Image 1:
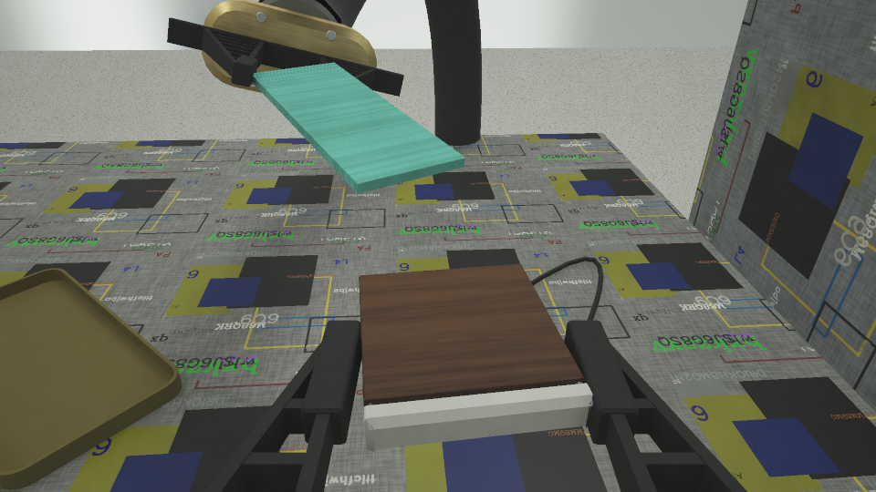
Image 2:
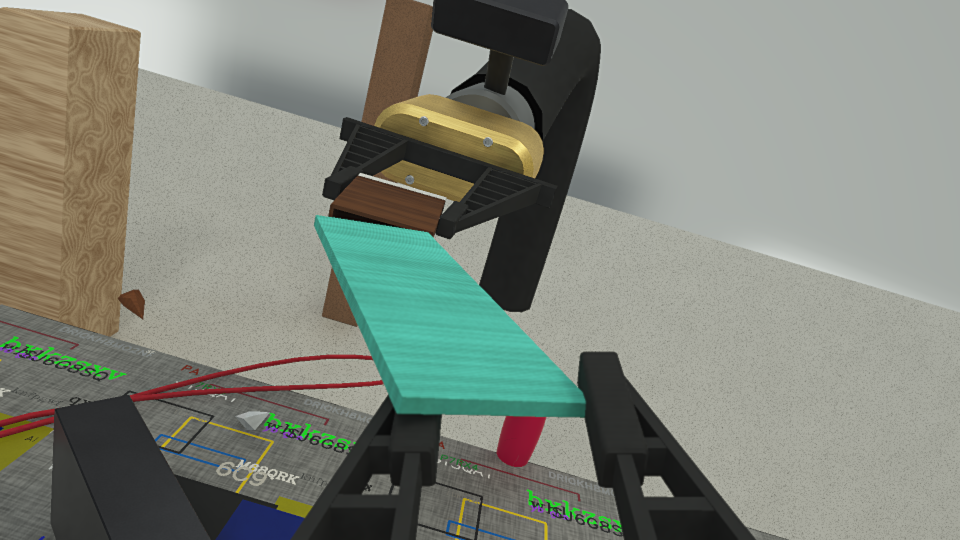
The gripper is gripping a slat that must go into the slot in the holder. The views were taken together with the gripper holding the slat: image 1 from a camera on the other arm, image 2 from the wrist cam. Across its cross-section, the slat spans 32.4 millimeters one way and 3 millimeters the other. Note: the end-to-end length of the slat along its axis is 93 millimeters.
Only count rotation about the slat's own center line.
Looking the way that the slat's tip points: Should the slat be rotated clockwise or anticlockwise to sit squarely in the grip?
anticlockwise
